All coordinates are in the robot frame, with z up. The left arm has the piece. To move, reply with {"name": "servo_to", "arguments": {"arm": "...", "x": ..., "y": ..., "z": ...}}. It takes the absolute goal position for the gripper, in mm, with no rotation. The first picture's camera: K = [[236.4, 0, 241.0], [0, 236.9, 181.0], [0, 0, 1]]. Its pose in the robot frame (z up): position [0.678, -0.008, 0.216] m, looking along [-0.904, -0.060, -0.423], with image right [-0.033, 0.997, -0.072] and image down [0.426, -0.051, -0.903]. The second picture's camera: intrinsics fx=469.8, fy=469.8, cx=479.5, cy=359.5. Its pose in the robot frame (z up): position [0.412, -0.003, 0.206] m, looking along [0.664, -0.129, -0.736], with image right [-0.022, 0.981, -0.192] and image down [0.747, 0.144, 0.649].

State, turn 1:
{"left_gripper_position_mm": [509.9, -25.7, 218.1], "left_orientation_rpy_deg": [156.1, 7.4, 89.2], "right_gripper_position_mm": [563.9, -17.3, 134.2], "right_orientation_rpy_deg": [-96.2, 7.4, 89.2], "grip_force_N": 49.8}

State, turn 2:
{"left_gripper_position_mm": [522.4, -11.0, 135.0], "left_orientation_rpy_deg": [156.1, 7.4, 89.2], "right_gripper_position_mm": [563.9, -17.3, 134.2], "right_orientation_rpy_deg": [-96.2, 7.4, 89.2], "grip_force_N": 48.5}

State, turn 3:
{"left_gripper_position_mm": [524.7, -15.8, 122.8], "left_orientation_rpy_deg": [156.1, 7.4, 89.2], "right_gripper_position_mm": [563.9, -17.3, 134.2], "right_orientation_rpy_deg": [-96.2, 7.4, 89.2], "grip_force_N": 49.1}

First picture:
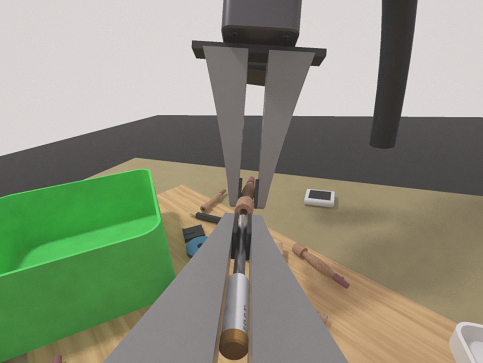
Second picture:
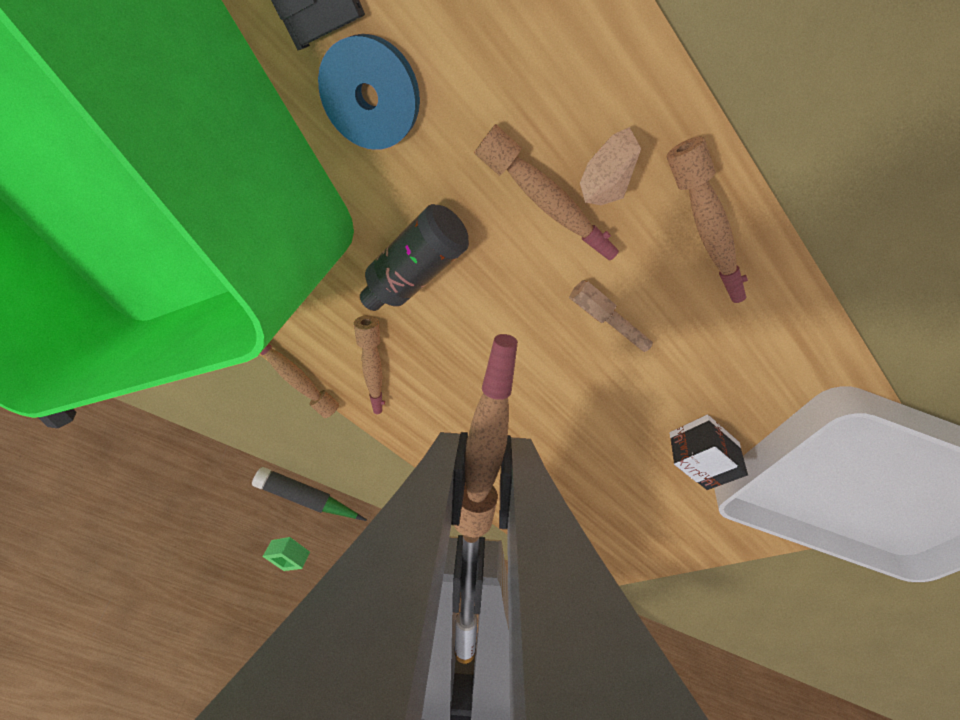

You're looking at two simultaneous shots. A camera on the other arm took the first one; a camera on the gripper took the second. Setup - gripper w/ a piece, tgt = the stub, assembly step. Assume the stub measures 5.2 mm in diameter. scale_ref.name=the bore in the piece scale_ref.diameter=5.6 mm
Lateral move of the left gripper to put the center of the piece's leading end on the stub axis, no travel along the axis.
{"name": "servo_to", "arguments": {"arm": "left", "x": 524.7, "y": -15.9, "z": 122.8}}
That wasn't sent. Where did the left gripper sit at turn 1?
[509.9, -25.7, 218.1]
